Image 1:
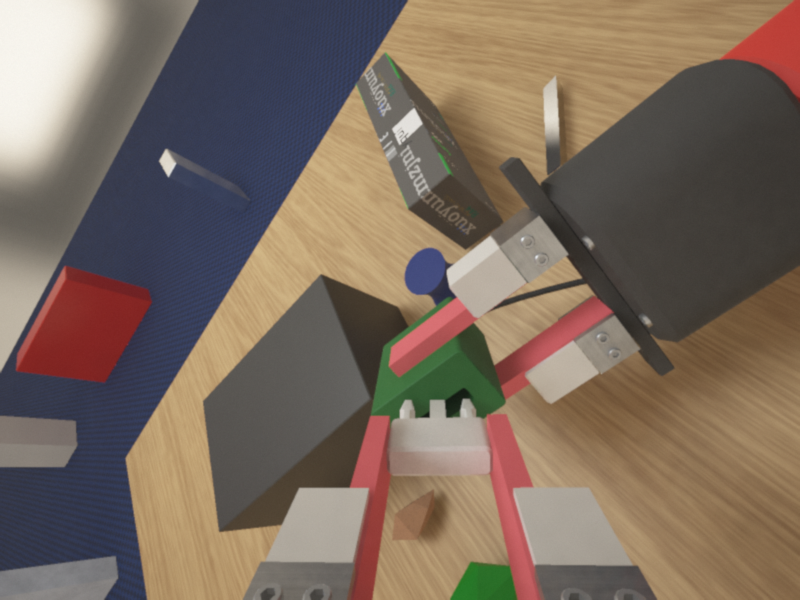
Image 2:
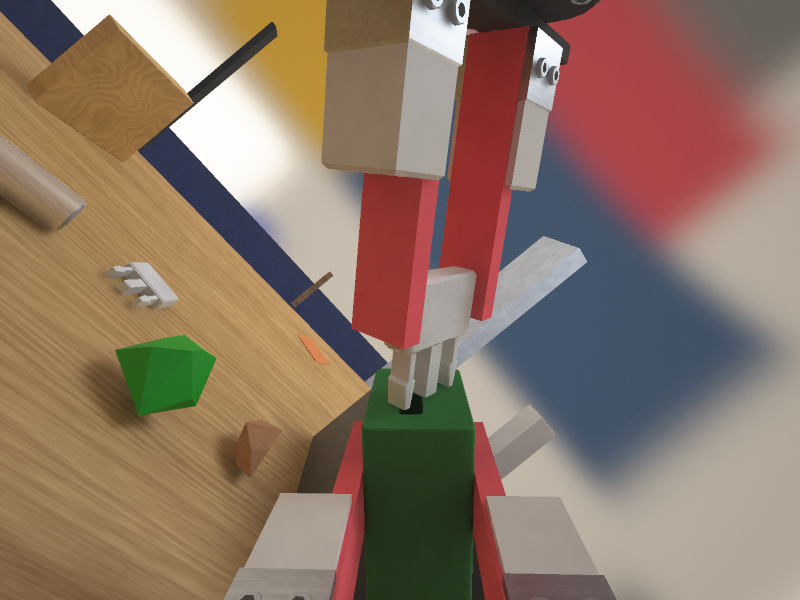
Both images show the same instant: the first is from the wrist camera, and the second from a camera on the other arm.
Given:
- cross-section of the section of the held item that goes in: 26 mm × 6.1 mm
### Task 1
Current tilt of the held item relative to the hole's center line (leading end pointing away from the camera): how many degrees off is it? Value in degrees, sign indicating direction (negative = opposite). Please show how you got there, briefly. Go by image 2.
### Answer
If it were straight, the held item would be seen about 67° from end-on
It's seen about 63° from end-on
Its rear end leans 67 - 63 = 4° closer to the camera, so its leading end points farther from the camera
Final answer: 4

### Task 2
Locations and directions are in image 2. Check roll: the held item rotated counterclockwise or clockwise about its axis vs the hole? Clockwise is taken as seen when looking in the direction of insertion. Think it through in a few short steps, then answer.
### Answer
Across its leading end, its midline runs from [413, 388] to [430, 396]
Matched to the hole, that would run from [411, 391] to [432, 393]
So it's rolled about 37° clockwise
Final answer: clockwise

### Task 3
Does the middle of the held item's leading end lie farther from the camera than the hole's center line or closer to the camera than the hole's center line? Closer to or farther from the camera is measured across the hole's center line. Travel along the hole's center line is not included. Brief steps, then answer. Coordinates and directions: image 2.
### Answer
Image 2: leading end at [421, 392], hole at [410, 393]
Image 1: leading end at [437, 407], hole at [440, 413]
Let g be the gap along the axis, d the offset away from image 2's camera, and s the offset to the right in image 2
s ≈ 3.2 mm
In image 2 it looks 0.3 mm out along the axis: 0.92 g + 0.39 d - 0.01 s = 0.3
In image 1 it looks -1.1 mm across the axis (right is positive): -0.81 d - 0.58 s = -1.1
Solving: g = 0.8 mm, d = -0.9 mm
Final answer: closer

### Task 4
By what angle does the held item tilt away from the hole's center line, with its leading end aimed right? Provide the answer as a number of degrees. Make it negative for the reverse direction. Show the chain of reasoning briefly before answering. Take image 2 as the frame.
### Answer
Leading end at [421, 392]
30 mm back along its center line: [434, 291]
If it were straight, that would be at [421, 289]
The difference has a component of 13.1 px right
At about 3.7 px/mm, that's 13.1 / 3.7 = 3.5 mm
Its rear end leans asin(3.5 / 30) = 7° that way, so its leading end points left
Final answer: -7
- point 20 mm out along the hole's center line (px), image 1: [443, 449]
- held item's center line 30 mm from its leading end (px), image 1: [439, 453]
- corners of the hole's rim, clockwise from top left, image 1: [406, 426], [464, 386], [476, 399], [418, 438]
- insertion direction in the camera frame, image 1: [0.05, -0.32, 0.94]
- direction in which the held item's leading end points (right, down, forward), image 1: [0.07, -0.19, 0.98]
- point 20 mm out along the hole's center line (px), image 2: [410, 326]
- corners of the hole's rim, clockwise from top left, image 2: [400, 376], [421, 376], [423, 414], [397, 414]
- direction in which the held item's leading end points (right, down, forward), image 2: [-0.10, 0.96, 0.25]
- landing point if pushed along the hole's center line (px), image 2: [421, 395]
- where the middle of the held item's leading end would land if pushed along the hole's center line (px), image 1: [437, 406]

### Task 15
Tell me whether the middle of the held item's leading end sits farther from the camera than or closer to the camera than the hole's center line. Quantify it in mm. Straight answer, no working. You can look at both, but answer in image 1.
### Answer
closer, 3.1 mm
